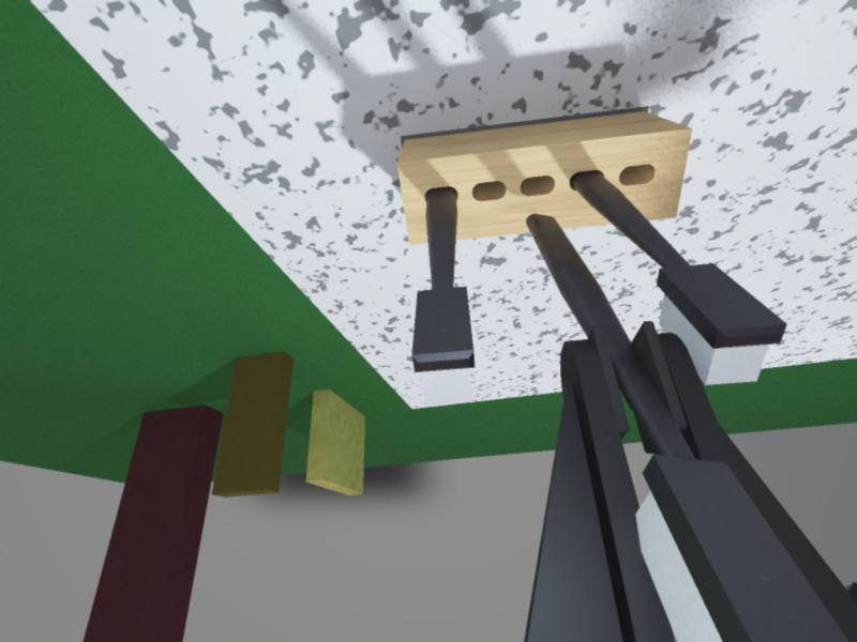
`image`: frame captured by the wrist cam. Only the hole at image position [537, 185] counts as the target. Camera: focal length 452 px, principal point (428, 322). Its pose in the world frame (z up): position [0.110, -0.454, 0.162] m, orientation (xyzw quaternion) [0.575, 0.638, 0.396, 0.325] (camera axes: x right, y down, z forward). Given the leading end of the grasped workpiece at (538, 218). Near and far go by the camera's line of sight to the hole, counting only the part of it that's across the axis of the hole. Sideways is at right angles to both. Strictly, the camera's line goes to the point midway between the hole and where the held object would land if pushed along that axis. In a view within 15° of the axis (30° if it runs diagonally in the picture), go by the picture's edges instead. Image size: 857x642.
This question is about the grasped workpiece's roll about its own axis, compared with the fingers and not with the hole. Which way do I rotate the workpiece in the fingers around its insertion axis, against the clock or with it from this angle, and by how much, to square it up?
Against the clock, 15°
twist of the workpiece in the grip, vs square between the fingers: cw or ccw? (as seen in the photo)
cw
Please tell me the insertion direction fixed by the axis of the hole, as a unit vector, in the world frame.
[0.48, 0.12, -0.87]
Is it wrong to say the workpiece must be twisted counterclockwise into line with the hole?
No
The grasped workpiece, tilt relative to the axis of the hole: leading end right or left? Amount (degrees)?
0°
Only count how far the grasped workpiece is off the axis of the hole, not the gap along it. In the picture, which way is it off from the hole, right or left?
left
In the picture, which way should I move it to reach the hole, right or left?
right
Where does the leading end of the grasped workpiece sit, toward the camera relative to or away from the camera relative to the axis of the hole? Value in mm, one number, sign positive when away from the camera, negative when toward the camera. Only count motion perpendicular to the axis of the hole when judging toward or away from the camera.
+7.4
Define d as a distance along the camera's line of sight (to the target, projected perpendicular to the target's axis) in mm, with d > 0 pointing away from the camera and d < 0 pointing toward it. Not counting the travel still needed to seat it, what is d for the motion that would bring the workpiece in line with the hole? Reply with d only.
-7.4
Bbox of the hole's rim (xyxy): [520, 175, 554, 196]
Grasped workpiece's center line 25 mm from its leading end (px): (554, 245)
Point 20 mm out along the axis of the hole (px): (549, 203)
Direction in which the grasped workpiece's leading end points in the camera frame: [0.02, -0.53, 0.85]
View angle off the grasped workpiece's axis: 22°
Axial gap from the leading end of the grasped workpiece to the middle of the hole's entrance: 8.4 mm
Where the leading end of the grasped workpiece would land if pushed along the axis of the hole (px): (534, 210)
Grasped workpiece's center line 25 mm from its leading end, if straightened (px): (554, 245)
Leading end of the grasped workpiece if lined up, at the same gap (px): (542, 192)
